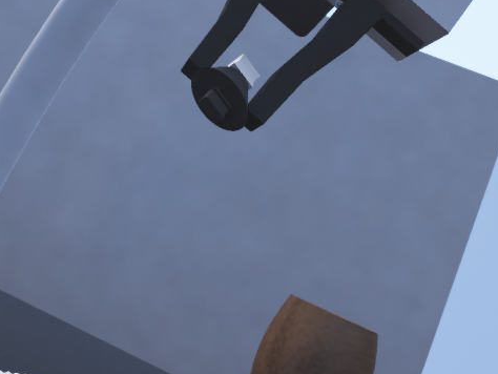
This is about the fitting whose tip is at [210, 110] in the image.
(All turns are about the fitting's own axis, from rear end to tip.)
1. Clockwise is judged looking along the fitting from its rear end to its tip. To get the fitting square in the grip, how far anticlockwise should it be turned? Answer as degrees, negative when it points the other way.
-12

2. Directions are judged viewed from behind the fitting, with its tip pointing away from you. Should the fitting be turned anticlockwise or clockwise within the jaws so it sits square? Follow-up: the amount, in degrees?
Clockwise, 12°
